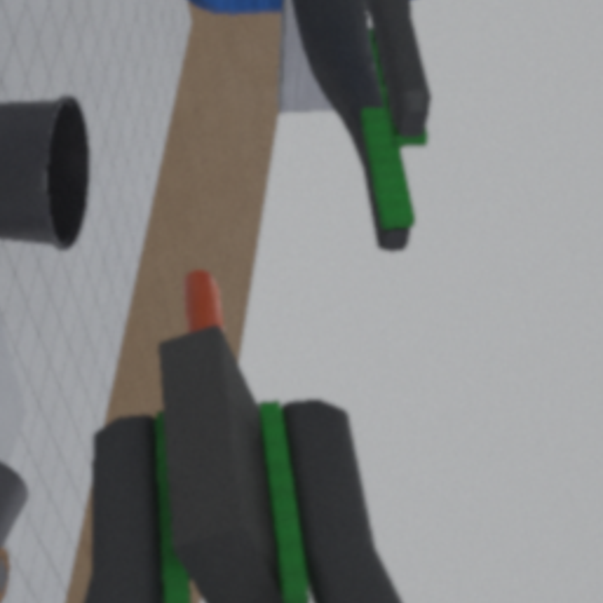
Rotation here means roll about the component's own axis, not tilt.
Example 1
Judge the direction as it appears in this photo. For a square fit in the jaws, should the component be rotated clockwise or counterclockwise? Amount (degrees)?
15° clockwise
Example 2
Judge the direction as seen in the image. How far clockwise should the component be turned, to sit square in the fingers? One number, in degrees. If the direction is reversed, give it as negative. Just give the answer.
15
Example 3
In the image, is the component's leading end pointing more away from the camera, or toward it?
Away
